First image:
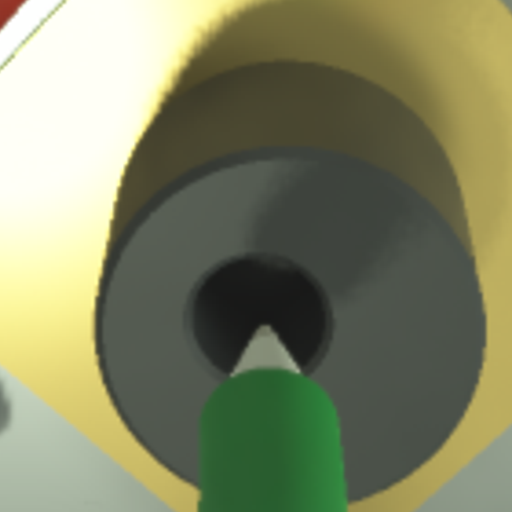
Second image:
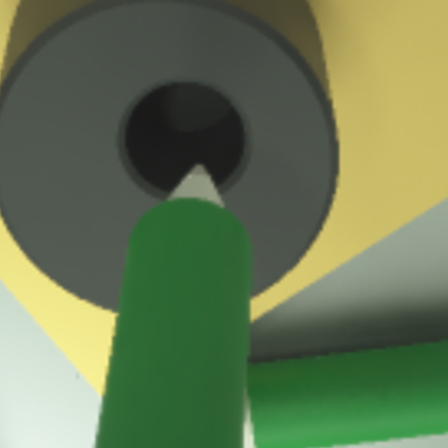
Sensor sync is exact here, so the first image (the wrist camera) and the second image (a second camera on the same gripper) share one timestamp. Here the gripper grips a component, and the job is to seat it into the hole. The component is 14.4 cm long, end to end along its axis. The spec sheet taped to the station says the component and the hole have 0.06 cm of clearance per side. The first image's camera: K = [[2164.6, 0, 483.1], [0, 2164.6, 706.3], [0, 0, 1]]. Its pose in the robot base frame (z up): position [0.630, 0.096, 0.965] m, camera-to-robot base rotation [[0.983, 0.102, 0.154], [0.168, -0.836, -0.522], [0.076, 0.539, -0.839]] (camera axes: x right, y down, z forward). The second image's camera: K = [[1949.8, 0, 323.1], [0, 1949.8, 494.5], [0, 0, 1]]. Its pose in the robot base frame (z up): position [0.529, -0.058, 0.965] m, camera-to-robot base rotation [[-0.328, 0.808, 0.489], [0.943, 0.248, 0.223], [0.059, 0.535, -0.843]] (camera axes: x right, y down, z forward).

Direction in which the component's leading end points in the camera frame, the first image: [-0.10, -0.58, 0.81]
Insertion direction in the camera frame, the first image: [-0.08, -0.54, 0.84]
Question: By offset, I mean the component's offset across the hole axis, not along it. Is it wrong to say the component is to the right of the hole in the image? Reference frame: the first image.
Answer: No
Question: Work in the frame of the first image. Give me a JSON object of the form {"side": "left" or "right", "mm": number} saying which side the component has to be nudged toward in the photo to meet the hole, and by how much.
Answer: {"side": "left", "mm": 0.8}
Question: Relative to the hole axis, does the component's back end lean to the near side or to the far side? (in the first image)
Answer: Far side
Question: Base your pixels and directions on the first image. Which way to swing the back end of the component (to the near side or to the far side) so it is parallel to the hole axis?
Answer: Near side
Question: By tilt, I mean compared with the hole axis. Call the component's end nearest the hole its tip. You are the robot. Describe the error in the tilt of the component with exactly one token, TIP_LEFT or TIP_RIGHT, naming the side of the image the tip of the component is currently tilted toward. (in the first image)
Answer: TIP_LEFT
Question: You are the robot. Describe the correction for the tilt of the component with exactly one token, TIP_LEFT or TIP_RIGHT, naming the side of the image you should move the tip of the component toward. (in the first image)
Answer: TIP_RIGHT
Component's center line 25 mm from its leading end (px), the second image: [191, 242]
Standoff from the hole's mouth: 8.2 mm
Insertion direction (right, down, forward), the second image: [-0.06, -0.53, 0.84]
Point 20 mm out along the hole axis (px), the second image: [185, 193]
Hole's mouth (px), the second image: [185, 142]
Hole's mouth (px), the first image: [258, 324]
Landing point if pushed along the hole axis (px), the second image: [199, 150]
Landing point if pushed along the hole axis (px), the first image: [264, 308]
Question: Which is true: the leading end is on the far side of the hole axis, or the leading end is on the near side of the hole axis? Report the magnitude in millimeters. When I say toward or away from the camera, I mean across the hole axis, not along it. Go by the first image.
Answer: 2.4 mm to the near side
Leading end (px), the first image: [264, 331]
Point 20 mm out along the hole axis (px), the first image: [256, 382]
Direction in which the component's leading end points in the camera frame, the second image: [-0.01, -0.55, 0.83]
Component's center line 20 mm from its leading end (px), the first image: [267, 398]
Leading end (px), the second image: [199, 170]
